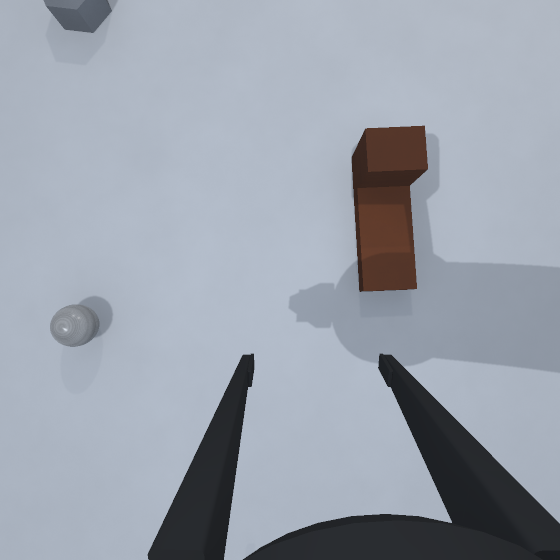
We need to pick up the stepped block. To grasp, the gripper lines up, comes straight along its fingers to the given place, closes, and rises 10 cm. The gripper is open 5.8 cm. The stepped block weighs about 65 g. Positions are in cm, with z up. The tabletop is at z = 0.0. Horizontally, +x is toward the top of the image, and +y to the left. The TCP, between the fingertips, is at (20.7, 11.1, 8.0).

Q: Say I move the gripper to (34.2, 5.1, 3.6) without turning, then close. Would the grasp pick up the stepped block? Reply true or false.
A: true
